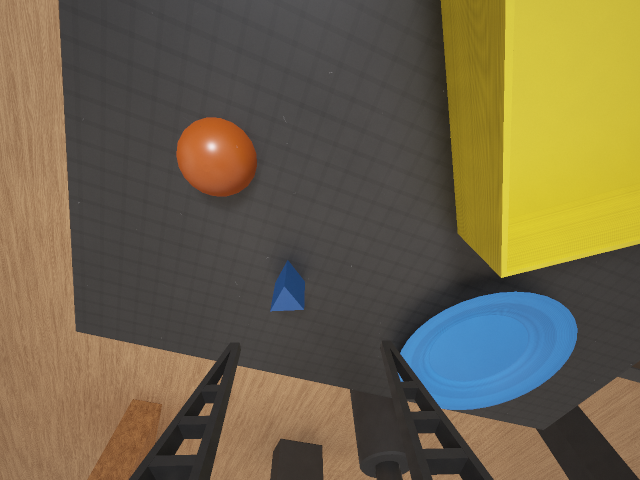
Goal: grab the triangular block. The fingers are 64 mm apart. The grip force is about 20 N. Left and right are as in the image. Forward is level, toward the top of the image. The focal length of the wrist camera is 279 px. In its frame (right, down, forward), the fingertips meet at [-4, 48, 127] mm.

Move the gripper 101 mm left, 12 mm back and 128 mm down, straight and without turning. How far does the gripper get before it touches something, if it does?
All the way
